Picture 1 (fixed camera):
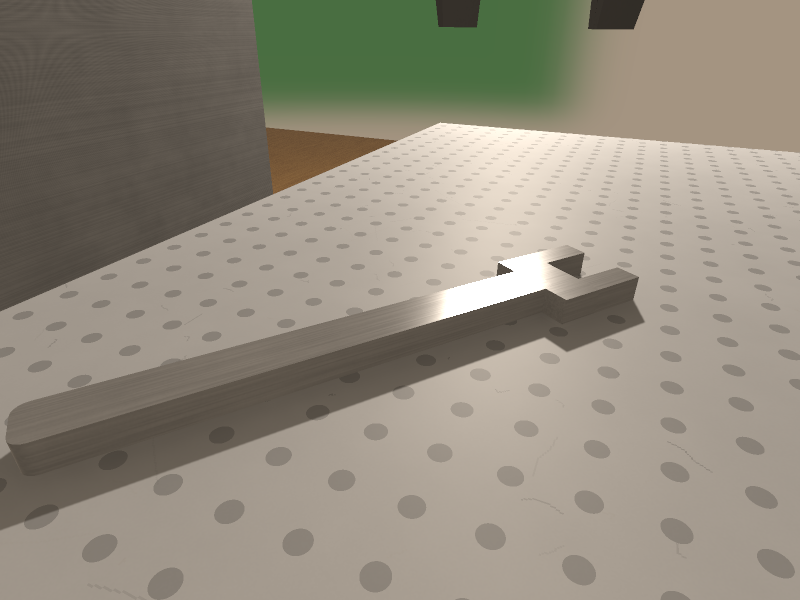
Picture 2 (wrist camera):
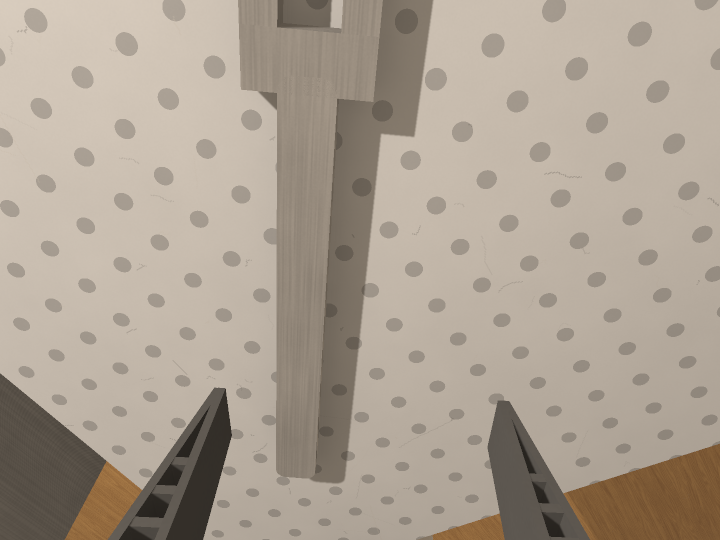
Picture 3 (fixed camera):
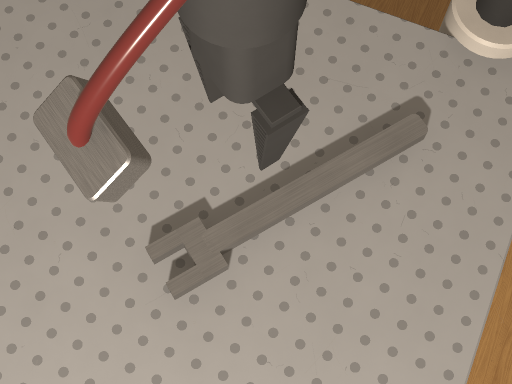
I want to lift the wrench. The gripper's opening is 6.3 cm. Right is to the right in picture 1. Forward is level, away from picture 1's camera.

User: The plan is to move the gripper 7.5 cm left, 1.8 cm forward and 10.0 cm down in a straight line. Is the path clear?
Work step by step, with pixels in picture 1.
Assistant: Path of the gripper's tip: [523, 28] to [315, 282]
Height above the table: 12.5 cm to 2.5 cm
Nothing is in the way.
Answer: Yes
